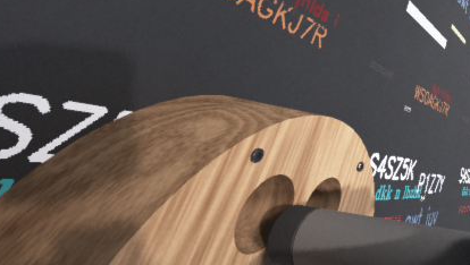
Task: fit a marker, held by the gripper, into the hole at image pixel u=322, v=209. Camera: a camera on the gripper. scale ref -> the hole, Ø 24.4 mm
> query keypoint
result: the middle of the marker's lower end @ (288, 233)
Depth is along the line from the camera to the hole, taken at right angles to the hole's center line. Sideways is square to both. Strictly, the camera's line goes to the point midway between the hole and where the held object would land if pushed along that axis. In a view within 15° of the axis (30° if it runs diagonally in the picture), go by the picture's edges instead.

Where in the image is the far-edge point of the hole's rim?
(336, 214)
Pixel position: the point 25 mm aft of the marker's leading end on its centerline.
(341, 244)
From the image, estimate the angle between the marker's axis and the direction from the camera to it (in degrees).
46
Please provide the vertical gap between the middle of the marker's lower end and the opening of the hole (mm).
1.5
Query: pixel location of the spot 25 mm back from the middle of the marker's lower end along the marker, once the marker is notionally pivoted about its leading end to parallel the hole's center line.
(344, 253)
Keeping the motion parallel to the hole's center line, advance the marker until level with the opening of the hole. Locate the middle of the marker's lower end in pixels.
(284, 232)
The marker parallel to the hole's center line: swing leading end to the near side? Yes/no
Yes
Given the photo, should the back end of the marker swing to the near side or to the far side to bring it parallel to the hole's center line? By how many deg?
8 deg to the far side
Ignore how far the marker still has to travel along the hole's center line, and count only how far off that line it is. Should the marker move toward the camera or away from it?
away
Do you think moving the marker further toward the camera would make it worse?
Yes
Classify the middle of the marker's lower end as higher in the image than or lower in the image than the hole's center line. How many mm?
10.7 mm lower
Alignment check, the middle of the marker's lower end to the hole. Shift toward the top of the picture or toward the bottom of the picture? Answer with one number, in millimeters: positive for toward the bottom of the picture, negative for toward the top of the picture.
-10.7
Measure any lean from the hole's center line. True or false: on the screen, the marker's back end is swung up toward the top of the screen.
True
